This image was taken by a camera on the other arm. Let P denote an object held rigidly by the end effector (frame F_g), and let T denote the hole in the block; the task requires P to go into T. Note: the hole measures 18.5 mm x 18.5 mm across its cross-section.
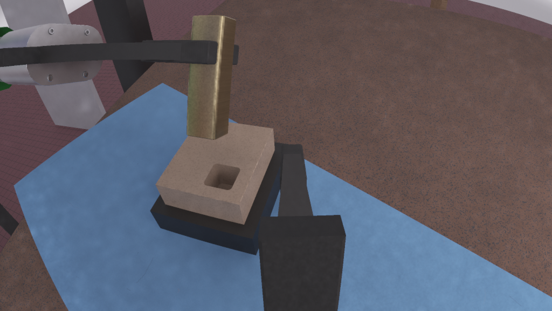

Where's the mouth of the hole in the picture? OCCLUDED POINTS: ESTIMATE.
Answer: [222, 176]

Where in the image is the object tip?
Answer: [207, 134]

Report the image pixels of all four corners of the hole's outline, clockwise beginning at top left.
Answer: [214, 162], [241, 168], [230, 190], [202, 184]

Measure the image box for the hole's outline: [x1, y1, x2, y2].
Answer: [202, 162, 241, 190]

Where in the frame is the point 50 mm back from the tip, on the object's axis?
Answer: [213, 40]

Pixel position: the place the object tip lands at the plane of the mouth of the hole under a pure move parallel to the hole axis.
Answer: [218, 175]

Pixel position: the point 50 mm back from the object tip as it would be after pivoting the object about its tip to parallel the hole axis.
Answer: [187, 50]

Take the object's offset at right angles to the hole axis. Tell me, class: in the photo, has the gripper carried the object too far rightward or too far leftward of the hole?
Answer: It has carried it too far leftward.

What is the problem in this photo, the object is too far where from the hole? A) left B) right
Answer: A

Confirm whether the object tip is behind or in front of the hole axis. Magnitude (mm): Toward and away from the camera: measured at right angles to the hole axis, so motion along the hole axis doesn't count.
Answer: behind, 2 mm

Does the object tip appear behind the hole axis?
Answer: yes

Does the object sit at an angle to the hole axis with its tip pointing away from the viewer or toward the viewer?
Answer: toward

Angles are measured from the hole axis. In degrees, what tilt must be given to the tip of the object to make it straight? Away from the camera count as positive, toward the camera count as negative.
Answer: +24.9°
